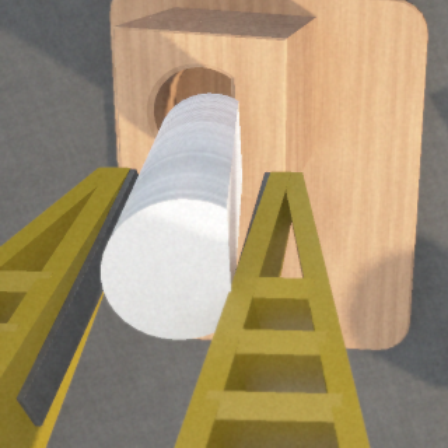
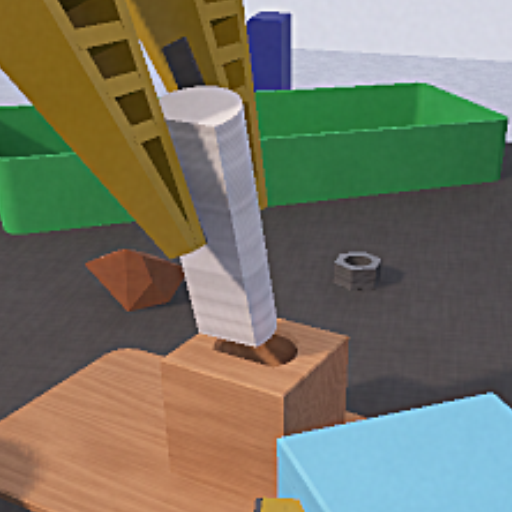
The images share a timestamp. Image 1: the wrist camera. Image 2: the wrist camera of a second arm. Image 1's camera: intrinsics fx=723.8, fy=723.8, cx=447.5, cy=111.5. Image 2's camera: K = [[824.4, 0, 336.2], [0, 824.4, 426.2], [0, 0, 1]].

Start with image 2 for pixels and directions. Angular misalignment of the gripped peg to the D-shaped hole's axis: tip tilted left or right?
right
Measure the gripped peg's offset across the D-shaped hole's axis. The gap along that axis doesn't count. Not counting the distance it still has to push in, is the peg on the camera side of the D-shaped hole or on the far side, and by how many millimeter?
On the camera side, 2.0 mm.
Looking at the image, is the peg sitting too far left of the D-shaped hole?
Yes
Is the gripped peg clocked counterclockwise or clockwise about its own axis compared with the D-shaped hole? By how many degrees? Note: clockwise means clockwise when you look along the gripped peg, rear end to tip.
counterclockwise, 2°
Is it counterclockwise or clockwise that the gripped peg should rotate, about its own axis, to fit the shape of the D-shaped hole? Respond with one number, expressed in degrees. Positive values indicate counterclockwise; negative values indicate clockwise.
-2
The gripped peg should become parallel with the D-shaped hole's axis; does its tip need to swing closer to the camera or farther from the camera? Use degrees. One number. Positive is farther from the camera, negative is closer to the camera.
-12
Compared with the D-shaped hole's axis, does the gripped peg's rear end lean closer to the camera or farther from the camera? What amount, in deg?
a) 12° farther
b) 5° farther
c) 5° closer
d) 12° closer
d
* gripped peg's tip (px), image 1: (211, 140)
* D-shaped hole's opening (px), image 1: (201, 116)
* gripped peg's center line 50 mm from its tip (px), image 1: (185, 264)
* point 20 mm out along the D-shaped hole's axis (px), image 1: (161, 148)
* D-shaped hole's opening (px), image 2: (257, 347)
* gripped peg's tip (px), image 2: (238, 326)
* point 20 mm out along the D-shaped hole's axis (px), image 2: (255, 267)
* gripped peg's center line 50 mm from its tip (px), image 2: (195, 117)
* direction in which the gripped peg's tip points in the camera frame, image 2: [0.07, 0.69, 0.72]
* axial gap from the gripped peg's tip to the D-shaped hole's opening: 6.6 mm
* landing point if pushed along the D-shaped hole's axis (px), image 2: (238, 351)
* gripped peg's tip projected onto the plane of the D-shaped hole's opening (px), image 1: (222, 130)
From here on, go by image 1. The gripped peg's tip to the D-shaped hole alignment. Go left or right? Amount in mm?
left, 3.9 mm
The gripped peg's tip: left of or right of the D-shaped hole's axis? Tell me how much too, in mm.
right, 3.9 mm
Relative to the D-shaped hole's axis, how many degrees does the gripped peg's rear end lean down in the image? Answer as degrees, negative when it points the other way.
1
